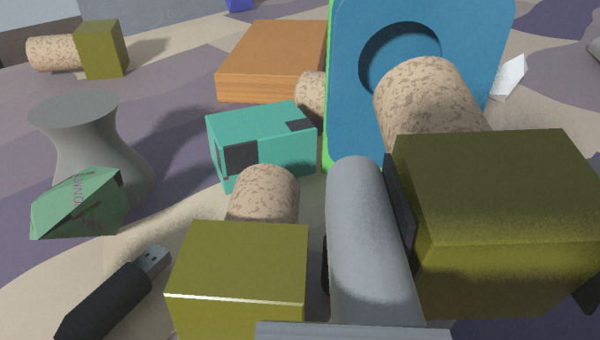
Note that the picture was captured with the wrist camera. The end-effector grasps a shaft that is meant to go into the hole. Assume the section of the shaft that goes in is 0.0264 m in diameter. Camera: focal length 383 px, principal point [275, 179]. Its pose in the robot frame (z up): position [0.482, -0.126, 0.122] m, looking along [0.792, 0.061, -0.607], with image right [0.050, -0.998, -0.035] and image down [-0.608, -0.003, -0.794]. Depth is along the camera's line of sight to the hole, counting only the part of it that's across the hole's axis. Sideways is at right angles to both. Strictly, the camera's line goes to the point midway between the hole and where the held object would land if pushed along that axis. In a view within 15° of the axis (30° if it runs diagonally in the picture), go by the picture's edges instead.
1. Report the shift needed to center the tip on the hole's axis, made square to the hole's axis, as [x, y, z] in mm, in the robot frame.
[0.0, 0.0, 0.0]
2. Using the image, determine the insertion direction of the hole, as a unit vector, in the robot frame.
[1.00, 0.00, 0.00]
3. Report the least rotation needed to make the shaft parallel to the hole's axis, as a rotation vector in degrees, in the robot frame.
[0, 12, -3]
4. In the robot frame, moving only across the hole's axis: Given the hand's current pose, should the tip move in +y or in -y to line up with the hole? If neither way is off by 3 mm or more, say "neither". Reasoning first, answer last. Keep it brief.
Move right ≈ 0.0 mm, along [0.00, -0.82, 0.57]
Move away from the camera ≈ 0.0 mm, along [0.00, -0.57, -0.82]
y: 0.0 × -0.82 + 0.0 × -0.57 = 0.0 mm
So: neither
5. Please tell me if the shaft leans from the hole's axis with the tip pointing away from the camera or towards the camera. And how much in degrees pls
Towards, 12 degrees
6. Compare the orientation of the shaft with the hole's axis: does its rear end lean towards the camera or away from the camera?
Away
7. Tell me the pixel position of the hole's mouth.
[399, 63]
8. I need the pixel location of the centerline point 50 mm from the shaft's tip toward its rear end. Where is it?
[469, 221]
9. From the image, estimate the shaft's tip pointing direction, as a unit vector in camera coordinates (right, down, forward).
[-0.02, -0.76, 0.65]
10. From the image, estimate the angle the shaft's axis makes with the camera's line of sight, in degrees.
41 degrees
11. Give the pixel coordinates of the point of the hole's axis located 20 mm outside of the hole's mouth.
[412, 87]
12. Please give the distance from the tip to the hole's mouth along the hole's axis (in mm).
22.4 mm
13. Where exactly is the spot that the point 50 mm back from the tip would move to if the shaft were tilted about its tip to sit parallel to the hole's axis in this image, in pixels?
[470, 190]
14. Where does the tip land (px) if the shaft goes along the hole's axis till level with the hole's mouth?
[399, 63]
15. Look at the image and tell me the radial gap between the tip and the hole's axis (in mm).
0.0 mm
